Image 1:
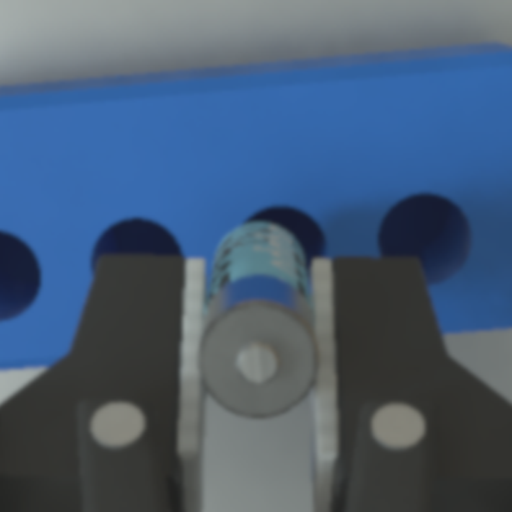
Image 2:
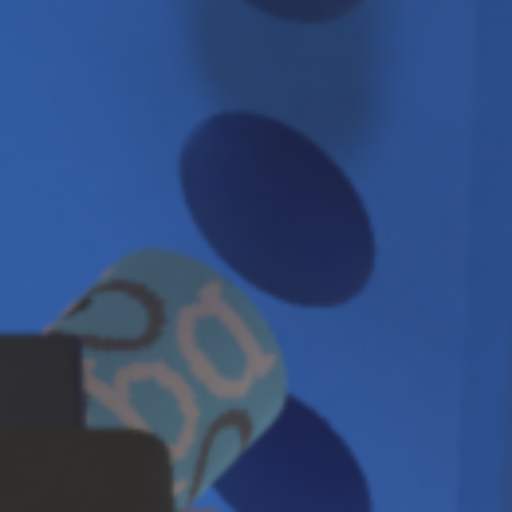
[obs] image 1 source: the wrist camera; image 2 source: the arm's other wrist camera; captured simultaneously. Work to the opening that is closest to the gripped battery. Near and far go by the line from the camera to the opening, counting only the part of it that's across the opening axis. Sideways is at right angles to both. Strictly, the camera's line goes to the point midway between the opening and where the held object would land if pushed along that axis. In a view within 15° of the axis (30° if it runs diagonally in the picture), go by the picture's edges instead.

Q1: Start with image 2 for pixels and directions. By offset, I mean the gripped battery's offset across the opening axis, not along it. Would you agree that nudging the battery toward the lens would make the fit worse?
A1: No

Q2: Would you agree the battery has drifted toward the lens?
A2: No

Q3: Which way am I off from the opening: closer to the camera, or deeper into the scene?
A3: Deeper into the scene.

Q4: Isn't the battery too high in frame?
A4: No

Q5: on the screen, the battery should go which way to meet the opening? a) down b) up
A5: b

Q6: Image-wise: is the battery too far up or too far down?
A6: Too far down
